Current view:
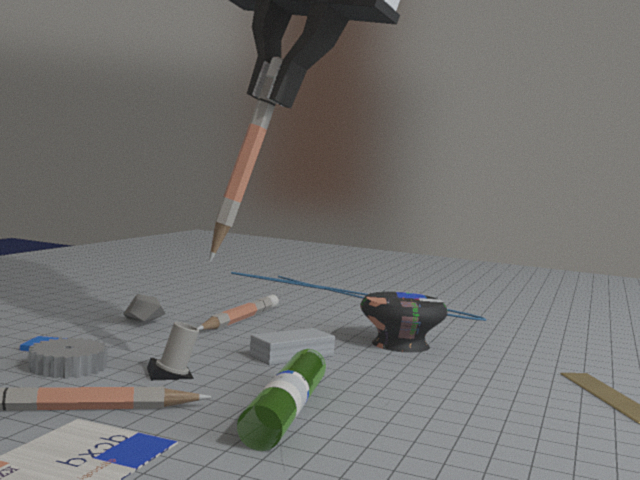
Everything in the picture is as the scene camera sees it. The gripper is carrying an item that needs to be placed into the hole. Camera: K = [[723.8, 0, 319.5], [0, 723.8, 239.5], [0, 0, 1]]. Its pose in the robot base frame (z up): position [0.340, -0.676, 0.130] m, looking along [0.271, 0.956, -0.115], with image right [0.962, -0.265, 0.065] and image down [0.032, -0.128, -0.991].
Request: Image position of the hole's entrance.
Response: (186, 326)

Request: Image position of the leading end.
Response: (209, 261)

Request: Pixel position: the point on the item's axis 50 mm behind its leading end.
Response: (238, 180)

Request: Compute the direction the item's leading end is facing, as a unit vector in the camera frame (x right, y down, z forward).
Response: [-0.34, 0.94, 0.02]

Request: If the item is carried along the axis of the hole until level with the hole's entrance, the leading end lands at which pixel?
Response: (186, 326)

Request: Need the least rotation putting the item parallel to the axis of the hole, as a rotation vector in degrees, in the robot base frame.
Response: [0, 0, 0]

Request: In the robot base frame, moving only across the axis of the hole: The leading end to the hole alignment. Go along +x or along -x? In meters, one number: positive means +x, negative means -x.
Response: 0.0001

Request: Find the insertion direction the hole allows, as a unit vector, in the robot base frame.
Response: [-0.29, -0.02, -0.96]

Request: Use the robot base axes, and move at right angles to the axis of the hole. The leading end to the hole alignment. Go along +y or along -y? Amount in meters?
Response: Hard to tell from this view: somewhere between 0.0060 m -y and 0.0050 m +y. I'd look again from closer, or from another side.

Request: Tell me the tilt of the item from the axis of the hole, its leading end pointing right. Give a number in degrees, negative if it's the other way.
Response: -0.1

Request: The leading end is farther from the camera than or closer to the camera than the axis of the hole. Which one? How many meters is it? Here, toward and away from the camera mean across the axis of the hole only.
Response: Can't tell exactly from this view: somewhere between 0.0080 m closer and 0.0060 m farther. I'd look again from closer, or from another side.

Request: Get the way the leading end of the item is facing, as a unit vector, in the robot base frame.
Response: [-0.29, -0.01, -0.96]
